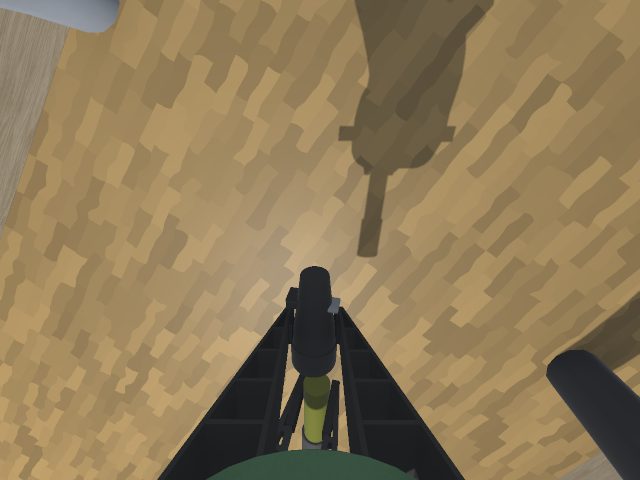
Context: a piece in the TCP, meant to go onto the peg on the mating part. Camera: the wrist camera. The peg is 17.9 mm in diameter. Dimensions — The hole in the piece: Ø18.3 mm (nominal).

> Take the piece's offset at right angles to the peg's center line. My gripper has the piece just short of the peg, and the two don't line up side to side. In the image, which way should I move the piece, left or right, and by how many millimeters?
Right, 2.3 mm

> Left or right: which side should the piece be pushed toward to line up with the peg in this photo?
right

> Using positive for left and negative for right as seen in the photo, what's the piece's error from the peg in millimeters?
+2.3 mm

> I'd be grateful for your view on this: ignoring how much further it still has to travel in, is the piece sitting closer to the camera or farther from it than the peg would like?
farther

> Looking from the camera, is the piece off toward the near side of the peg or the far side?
Far side
